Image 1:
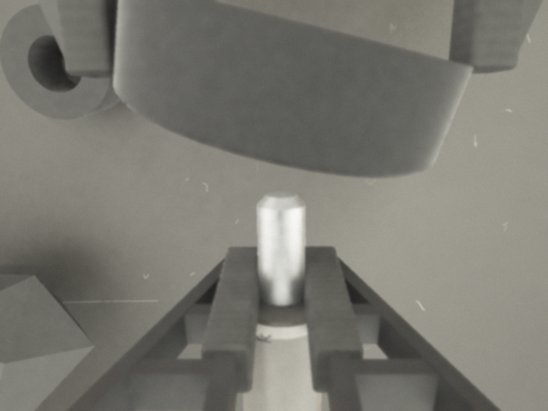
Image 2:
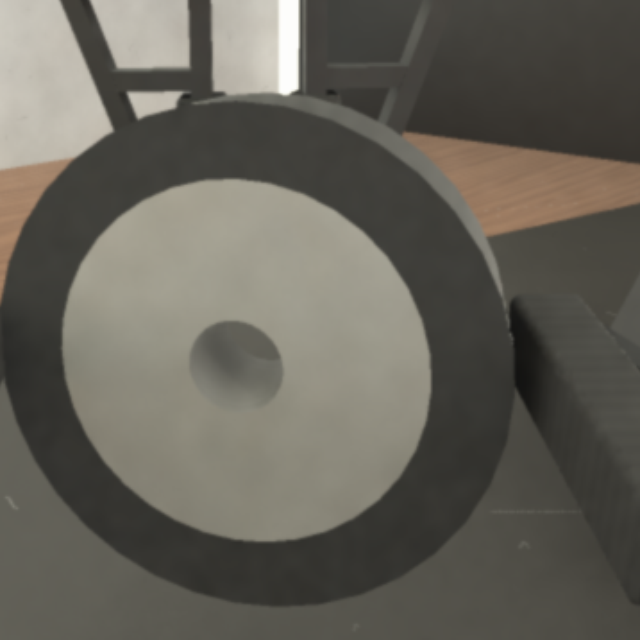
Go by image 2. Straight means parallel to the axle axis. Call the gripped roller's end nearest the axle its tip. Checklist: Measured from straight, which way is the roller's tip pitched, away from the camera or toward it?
The tip is pitched 10° away from the camera.
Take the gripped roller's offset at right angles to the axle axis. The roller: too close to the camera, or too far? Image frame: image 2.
Too close
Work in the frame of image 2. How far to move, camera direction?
4.0 mm away from the camera.
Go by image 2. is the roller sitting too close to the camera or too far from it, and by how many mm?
too close to the camera, 4.0 mm
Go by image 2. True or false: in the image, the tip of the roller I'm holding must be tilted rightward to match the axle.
False
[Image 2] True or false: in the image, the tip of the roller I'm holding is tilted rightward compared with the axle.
True
